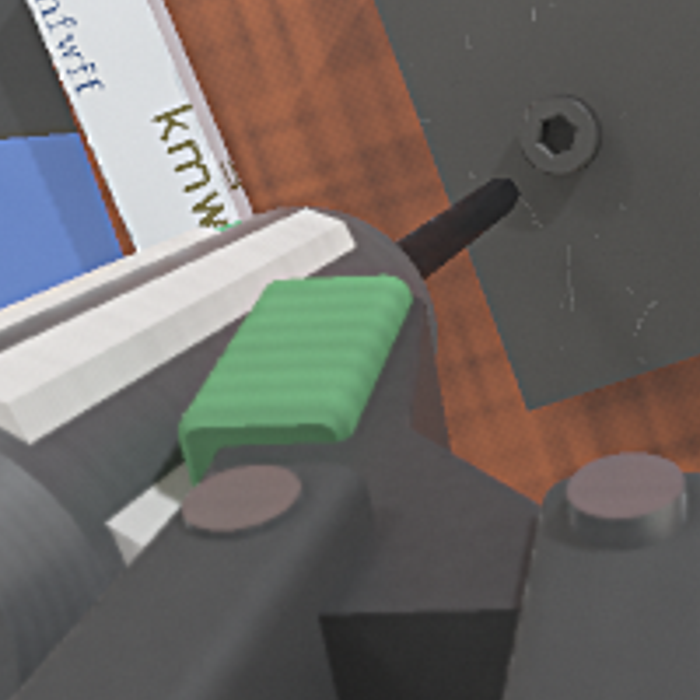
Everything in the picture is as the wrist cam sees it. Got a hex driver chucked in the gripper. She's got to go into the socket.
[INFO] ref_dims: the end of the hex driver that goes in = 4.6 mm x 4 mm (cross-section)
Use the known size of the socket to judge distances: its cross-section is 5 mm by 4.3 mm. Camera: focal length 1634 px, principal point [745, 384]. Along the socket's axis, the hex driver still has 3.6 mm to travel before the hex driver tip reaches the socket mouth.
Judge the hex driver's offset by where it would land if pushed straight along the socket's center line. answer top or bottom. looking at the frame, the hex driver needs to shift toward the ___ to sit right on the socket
top
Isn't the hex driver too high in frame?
No
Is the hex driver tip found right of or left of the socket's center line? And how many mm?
6.3 mm left
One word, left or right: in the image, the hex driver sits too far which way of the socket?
left
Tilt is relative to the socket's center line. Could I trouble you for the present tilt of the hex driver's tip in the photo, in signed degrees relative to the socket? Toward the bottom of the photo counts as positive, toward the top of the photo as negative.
-3°
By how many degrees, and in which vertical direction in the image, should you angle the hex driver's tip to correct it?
3° down
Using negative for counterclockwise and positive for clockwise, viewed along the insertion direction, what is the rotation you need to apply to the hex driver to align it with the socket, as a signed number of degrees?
-16°
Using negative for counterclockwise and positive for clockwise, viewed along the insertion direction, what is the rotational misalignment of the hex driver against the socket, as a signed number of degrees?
+16°
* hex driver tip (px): [503, 194]
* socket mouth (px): [556, 136]
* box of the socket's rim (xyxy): [539, 117, 574, 154]
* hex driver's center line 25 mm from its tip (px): [461, 224]
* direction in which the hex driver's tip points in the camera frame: [0.04, -0.25, 0.97]
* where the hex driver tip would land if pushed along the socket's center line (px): [508, 191]
